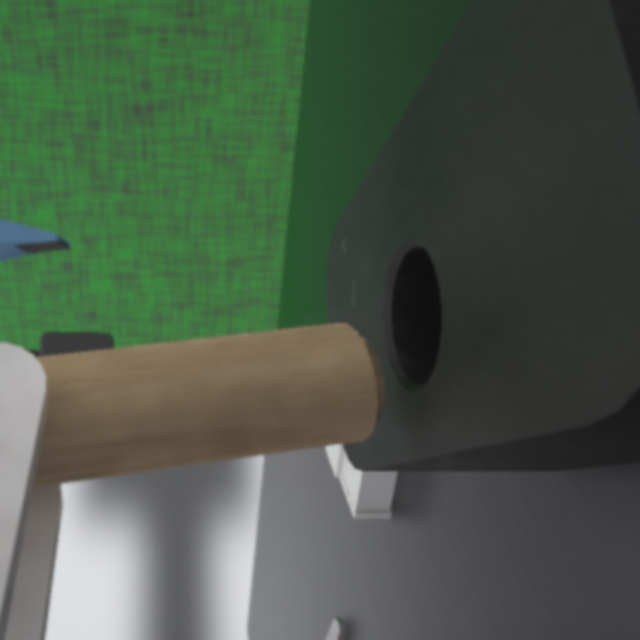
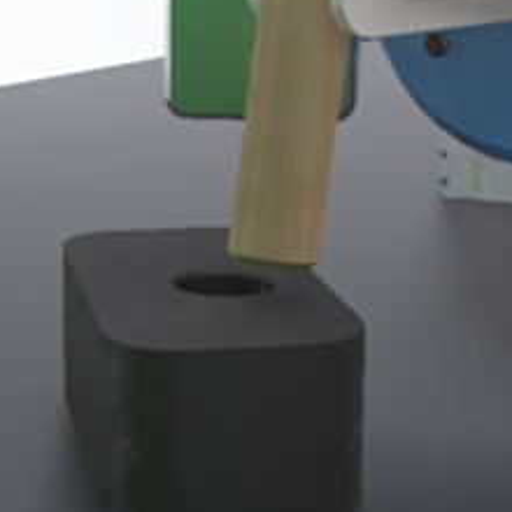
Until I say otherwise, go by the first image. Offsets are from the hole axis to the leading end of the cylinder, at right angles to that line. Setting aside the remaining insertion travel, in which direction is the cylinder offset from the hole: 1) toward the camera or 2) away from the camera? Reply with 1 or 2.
2

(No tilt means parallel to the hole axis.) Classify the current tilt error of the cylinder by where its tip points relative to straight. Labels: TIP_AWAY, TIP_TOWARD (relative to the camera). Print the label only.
TIP_AWAY

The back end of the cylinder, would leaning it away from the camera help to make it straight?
Yes

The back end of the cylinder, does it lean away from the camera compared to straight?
No

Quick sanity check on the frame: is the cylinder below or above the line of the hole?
Below

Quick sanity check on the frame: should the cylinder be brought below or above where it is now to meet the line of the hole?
Above

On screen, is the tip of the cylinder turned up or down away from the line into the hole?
up

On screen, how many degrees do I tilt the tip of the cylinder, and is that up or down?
7°, down

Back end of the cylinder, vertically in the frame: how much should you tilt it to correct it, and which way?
7°, up
